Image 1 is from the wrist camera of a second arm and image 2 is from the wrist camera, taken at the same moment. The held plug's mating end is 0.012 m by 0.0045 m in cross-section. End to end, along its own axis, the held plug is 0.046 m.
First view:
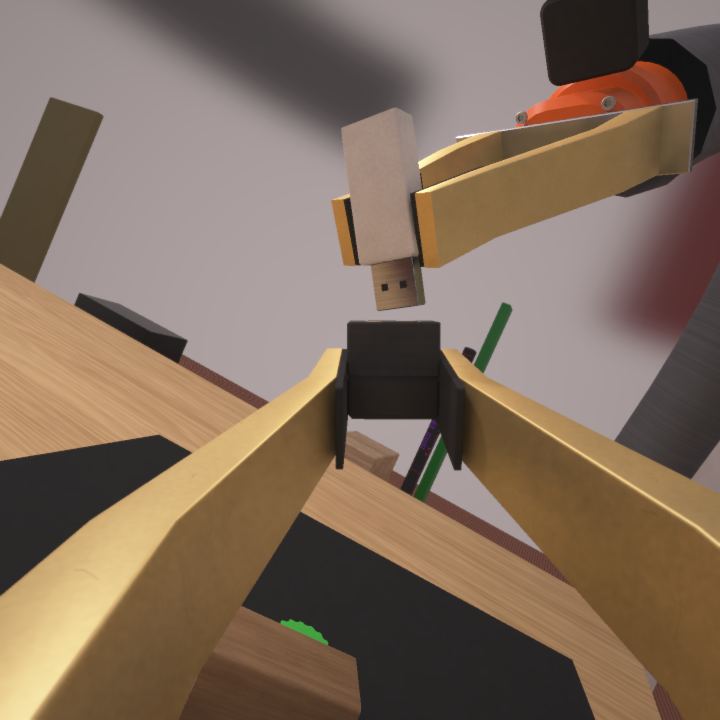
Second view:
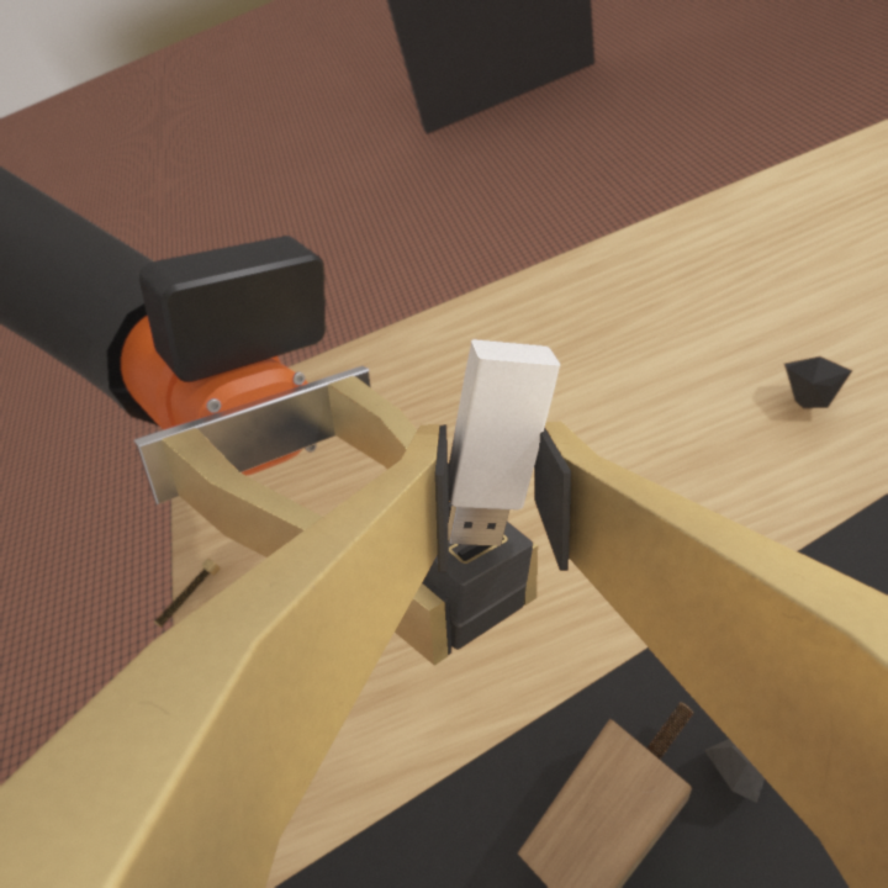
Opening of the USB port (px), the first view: (392, 321)
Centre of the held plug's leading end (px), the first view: (401, 307)
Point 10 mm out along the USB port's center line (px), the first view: (392, 281)
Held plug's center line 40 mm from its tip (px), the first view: (379, 147)
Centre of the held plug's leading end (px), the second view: (473, 539)
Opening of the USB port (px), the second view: (478, 544)
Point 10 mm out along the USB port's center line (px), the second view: (481, 511)
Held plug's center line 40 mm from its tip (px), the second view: (508, 380)
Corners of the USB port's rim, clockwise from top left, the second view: (450, 549), (491, 527), (505, 539), (464, 562)
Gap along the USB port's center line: 3.3 mm
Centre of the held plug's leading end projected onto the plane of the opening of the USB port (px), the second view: (472, 549)
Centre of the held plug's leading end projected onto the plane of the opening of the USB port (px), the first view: (400, 321)
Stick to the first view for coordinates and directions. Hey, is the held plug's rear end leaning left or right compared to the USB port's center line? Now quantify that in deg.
Left, 8°
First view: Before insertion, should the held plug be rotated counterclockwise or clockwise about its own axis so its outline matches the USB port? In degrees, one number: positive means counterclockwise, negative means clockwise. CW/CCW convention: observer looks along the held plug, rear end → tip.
32
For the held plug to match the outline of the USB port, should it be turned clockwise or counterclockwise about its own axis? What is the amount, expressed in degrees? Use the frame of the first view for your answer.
Counterclockwise, 32°
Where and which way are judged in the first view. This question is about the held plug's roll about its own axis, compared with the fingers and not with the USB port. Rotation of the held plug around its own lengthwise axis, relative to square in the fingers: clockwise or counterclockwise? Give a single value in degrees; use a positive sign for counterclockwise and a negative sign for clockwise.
8
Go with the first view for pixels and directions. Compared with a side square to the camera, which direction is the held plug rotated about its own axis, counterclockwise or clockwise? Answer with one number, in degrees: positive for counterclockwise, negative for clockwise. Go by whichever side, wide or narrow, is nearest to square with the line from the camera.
-28
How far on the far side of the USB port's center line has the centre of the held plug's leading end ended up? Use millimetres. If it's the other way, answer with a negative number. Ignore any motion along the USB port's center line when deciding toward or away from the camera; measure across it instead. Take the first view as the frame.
0.7
